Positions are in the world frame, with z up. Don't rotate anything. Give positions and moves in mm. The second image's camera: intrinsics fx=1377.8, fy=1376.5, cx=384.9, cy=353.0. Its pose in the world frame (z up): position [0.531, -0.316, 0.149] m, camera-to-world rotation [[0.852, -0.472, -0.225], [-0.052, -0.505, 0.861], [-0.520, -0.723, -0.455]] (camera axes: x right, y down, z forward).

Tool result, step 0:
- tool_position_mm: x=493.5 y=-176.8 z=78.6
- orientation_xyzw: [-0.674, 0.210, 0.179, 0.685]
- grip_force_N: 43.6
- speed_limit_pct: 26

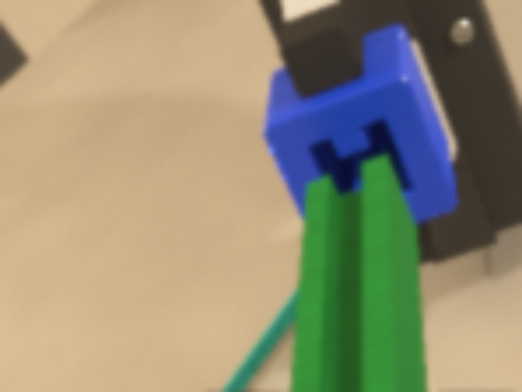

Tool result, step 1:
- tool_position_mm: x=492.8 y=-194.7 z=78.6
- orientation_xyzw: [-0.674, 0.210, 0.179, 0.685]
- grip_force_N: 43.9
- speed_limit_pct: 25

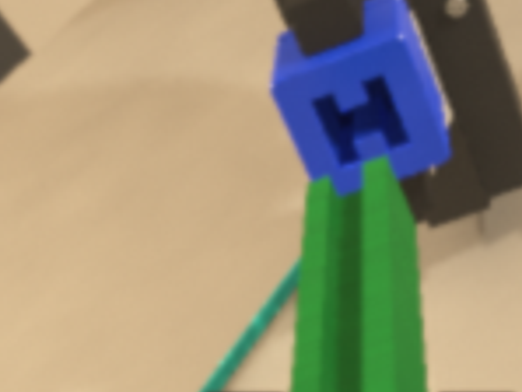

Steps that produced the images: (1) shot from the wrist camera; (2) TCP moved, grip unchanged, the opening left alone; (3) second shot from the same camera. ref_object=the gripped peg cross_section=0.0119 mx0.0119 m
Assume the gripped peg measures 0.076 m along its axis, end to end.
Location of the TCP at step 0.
x=493.5 y=-176.8 z=78.6
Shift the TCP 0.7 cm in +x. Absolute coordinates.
x=499.8 y=-194.7 z=78.6
